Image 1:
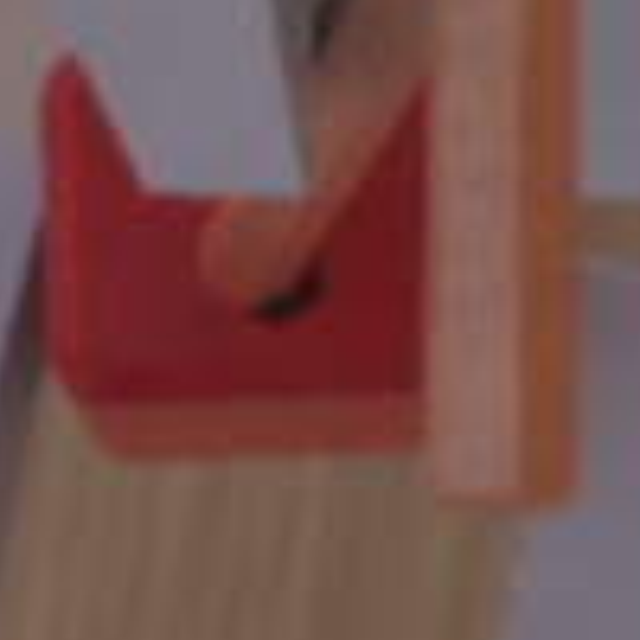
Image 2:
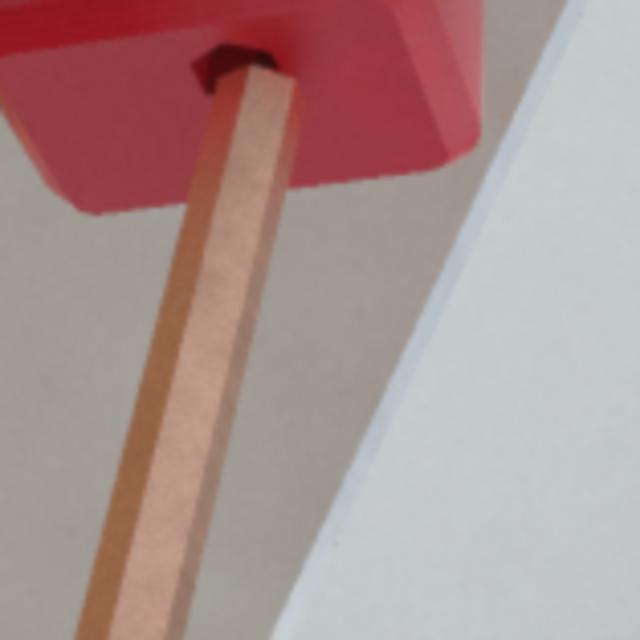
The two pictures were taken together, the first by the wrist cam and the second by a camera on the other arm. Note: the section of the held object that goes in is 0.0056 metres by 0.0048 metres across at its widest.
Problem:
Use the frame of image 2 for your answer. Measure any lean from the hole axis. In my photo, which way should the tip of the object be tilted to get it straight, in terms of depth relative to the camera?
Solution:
Away from the camera
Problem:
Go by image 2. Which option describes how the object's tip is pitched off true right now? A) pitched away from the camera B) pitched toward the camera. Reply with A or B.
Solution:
B
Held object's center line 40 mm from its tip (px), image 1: [360, 59]
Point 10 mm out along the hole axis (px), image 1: [270, 245]
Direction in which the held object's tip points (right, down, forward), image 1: [-0.23, 0.21, 0.95]
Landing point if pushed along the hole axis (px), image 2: [264, 75]
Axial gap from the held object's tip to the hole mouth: 0.9 mm
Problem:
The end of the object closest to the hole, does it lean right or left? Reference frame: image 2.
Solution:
It leans right.
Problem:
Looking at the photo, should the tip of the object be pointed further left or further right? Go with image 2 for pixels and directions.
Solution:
It should be pointed further left.
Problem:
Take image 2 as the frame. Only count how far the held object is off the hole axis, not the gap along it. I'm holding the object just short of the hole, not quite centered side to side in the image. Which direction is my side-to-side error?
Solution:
Rightward.
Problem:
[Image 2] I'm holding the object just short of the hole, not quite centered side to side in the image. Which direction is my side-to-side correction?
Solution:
Leftward.
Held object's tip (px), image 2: [263, 87]
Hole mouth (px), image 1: [273, 275]
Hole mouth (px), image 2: [237, 73]
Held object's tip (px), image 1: [244, 264]
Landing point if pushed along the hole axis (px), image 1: [244, 266]
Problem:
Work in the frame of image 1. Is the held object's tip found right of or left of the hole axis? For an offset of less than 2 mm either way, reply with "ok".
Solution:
ok
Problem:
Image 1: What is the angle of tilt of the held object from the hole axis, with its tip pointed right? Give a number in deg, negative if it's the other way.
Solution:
-9
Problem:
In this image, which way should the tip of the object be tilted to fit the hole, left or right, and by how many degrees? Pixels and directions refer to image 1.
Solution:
Right, 9 degrees
